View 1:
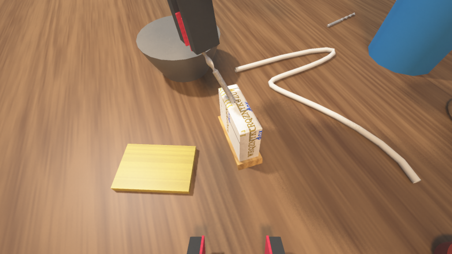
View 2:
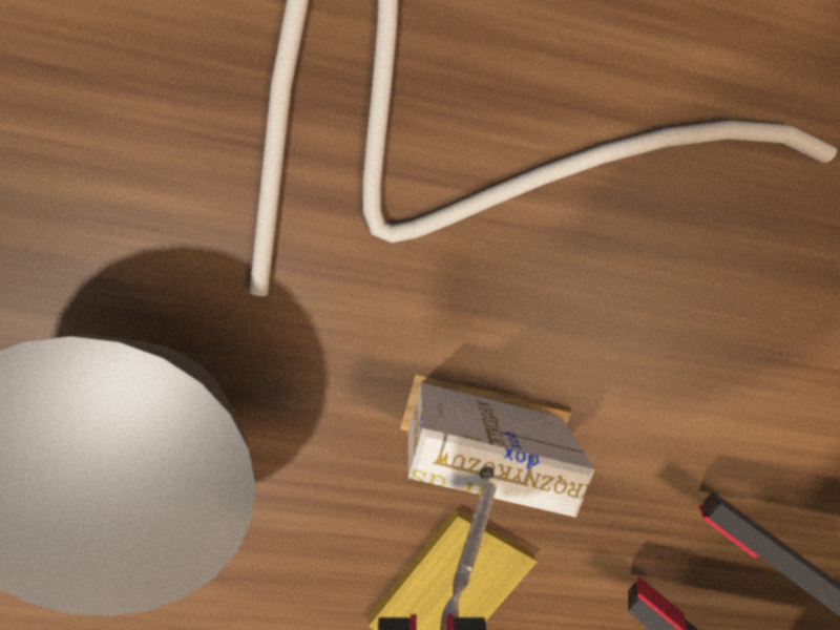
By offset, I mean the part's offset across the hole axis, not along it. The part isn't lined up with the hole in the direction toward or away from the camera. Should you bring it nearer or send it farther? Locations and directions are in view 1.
Farther
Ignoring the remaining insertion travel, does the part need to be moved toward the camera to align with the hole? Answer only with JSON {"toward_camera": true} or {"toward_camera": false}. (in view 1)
{"toward_camera": false}
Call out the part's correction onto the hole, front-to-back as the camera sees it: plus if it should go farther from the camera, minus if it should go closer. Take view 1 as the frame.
+2.4 mm
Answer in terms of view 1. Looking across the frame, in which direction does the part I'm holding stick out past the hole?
To the left.
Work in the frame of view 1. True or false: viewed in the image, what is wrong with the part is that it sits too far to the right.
False
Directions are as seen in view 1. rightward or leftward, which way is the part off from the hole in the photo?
leftward
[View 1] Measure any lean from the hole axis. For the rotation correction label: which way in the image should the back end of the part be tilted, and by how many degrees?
Right, 26°
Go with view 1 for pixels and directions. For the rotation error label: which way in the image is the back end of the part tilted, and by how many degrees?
Left, 26°
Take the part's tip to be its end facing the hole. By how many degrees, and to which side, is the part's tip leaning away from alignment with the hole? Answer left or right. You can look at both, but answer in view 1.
26 degrees, right
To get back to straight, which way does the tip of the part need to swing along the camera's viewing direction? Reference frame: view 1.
Away from the camera
